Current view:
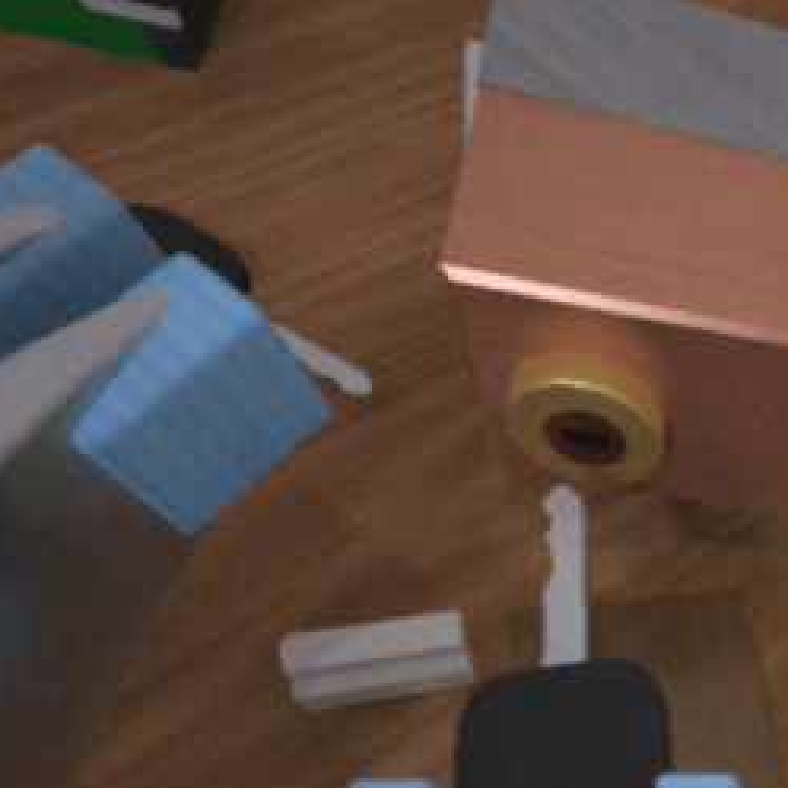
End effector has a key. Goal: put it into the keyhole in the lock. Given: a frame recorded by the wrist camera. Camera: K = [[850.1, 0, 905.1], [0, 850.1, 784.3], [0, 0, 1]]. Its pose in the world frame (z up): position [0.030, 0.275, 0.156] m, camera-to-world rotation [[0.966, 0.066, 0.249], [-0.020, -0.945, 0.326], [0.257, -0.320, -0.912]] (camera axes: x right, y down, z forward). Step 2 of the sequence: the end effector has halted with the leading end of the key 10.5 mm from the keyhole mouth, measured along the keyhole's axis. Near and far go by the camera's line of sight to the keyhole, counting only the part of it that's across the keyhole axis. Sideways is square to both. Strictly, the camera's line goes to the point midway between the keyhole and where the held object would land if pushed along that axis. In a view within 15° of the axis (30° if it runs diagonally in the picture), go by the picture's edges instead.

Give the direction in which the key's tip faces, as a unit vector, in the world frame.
[-0.12, 0.99, -0.12]

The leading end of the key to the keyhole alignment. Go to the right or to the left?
right

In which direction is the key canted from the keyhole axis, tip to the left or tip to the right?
left

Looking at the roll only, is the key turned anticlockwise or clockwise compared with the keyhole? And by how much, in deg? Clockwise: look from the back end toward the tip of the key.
Unclear from this view: somewhere between 9.0 degrees anticlockwise and 38.0 degrees anticlockwise. A closer look or another angle would help.

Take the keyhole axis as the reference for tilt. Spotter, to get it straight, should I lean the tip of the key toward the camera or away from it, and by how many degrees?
Toward the camera, 8.0°

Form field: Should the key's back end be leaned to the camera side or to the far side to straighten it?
The back end should be leaned 8.0° to the far side.

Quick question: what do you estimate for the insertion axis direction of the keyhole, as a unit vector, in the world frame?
[0.00, 1.00, 0.00]

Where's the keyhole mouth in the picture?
(585, 439)

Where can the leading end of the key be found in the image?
(563, 492)

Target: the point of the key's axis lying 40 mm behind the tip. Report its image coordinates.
(565, 722)

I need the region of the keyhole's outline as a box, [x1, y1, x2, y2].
[560, 427, 609, 449]

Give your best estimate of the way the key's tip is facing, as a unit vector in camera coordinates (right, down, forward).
[-0.17, -0.90, 0.40]

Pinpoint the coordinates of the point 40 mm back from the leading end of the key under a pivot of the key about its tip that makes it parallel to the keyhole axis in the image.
(530, 737)

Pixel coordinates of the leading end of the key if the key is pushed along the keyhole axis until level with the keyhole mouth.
(571, 436)
